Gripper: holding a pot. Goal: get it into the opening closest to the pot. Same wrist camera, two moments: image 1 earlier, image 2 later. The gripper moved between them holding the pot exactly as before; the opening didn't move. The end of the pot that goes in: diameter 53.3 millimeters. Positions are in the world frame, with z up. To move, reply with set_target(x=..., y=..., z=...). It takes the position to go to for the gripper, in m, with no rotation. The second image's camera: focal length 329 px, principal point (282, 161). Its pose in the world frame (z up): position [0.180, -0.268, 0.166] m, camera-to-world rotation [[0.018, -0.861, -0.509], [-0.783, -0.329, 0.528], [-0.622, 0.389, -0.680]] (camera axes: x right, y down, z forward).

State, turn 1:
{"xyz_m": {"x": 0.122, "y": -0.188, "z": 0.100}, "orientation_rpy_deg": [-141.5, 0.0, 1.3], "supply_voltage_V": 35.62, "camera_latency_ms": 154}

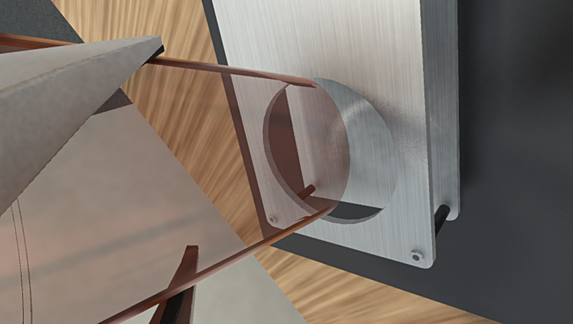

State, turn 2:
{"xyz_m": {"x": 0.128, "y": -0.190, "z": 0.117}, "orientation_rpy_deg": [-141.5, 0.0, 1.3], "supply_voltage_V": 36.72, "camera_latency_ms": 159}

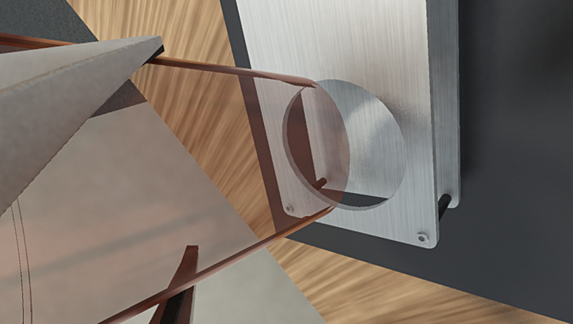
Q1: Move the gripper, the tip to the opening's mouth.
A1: set_target(x=0.115, y=-0.190, z=0.086)
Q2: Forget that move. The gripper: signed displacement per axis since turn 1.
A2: {"x": 0.006, "y": -0.002, "z": 0.017}
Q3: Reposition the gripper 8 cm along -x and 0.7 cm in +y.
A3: set_target(x=0.048, y=-0.183, z=0.117)
